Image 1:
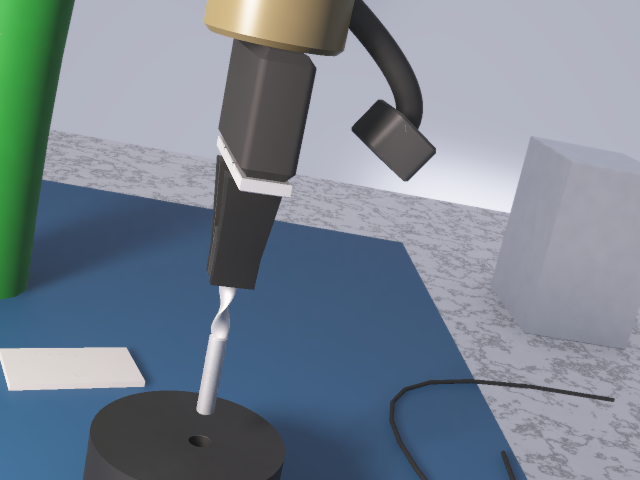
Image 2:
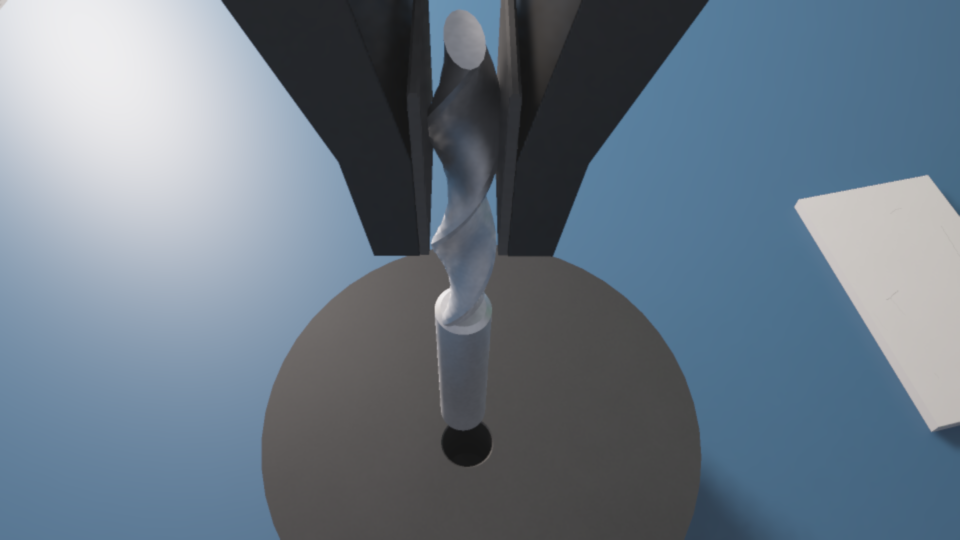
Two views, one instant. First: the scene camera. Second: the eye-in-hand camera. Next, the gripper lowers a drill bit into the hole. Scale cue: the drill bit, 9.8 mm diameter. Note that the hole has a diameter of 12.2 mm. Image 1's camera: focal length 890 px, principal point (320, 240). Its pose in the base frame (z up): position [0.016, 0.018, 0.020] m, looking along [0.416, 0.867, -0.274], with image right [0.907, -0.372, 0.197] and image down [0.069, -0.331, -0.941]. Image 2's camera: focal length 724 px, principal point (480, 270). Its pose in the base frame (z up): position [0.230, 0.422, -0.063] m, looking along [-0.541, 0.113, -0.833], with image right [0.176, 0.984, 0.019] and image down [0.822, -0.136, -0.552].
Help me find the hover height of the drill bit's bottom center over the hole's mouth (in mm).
18.6 mm

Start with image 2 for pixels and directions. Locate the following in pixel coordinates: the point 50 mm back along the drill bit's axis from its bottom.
(463, 293)

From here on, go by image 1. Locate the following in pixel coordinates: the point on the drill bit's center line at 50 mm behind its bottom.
(220, 328)

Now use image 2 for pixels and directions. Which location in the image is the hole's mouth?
(467, 441)

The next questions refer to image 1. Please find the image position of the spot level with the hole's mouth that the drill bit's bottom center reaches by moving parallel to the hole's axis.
(199, 441)

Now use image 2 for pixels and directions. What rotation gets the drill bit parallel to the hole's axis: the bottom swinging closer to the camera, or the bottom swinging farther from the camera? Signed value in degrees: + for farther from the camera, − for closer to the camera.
0

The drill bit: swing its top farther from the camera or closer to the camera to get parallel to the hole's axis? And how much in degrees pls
0 deg

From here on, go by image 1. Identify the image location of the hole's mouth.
(199, 440)

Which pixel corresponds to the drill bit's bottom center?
(204, 411)

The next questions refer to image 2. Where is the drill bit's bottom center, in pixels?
(463, 410)

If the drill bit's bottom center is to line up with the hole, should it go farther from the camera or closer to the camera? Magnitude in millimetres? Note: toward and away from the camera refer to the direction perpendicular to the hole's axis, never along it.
closer, 0.3 mm

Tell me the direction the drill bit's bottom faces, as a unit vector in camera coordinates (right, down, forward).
[-0.02, 0.55, 0.83]

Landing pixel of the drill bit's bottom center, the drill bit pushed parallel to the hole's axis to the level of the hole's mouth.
(463, 440)

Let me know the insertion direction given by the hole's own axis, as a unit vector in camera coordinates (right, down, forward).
[-0.02, 0.55, 0.83]

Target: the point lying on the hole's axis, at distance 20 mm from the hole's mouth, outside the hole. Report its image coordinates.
(467, 409)
